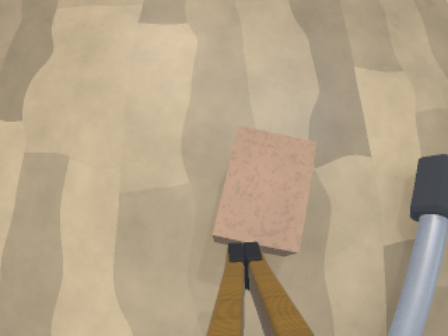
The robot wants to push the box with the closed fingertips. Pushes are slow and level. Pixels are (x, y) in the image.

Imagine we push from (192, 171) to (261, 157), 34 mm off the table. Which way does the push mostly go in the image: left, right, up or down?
right

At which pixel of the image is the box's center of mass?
(263, 195)

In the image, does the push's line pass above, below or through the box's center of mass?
Above it

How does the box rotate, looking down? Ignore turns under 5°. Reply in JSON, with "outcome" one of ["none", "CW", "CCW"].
{"outcome": "CW"}
